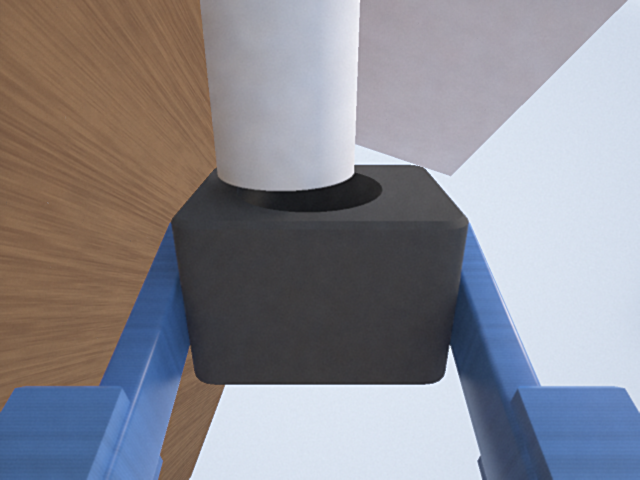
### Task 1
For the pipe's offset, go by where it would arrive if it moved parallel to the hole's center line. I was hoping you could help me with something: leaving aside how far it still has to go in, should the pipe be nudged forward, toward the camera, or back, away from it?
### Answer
back

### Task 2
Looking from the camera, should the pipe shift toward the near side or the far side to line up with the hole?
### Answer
Far side

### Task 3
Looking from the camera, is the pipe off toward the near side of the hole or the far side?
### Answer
Near side

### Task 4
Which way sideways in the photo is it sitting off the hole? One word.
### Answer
left

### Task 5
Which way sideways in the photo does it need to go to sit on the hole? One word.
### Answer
right
